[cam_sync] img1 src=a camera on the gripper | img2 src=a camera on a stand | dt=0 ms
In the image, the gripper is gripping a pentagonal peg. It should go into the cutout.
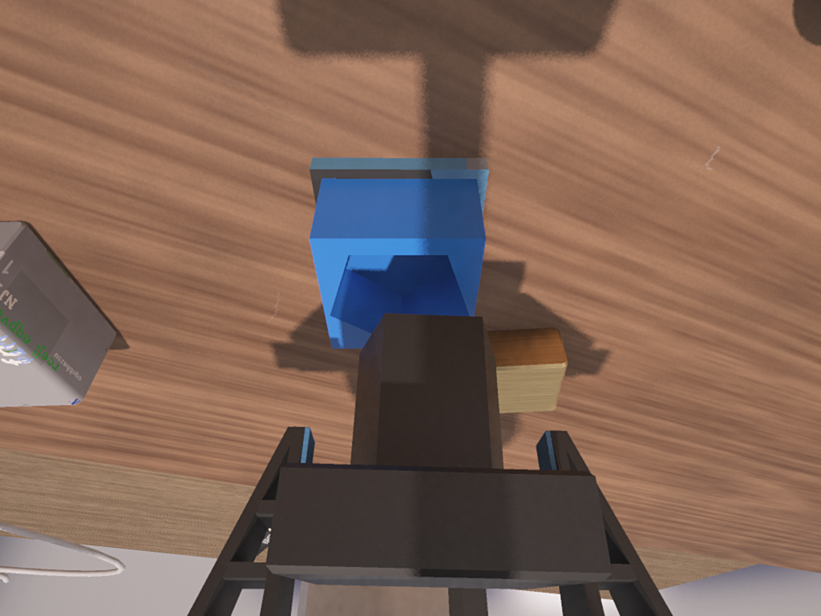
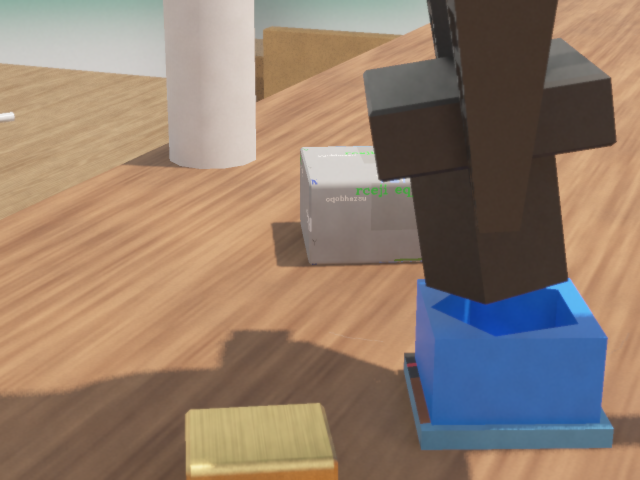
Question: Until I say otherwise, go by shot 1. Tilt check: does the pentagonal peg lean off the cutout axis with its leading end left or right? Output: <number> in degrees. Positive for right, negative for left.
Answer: 1.2

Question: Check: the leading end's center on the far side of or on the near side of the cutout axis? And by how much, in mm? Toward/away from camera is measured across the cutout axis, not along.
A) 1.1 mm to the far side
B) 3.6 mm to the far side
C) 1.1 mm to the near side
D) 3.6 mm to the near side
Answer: B

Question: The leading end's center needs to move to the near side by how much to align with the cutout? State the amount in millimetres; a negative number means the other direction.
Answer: 3.6

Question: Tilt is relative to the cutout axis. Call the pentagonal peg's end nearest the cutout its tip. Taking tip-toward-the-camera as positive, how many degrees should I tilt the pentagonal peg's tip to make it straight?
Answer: -9.6 degrees

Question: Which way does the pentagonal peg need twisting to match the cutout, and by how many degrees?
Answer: Counterclockwise, 2.1°

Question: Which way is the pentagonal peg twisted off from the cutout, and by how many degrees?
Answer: Clockwise, 2.1°

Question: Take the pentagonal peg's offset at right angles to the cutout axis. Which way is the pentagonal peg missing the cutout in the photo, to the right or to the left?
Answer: It's missing it to the right.

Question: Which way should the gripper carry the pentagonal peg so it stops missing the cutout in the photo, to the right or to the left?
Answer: It should carry it to the left.
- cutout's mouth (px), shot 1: (399, 300)
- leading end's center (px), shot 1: (429, 345)
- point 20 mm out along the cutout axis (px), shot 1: (397, 367)
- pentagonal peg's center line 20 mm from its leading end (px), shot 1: (429, 427)
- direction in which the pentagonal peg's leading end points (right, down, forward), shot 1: [0.02, -0.85, 0.52]
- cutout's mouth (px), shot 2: (506, 306)
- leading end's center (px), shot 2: (499, 275)
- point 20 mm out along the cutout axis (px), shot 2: (511, 230)
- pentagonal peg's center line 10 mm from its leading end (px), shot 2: (494, 235)
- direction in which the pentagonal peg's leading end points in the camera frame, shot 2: [0.17, 0.93, 0.31]
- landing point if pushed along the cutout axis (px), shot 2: (497, 318)
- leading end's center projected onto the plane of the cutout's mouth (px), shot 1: (428, 310)

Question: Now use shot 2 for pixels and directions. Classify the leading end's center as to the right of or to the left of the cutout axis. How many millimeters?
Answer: 2.1 mm left
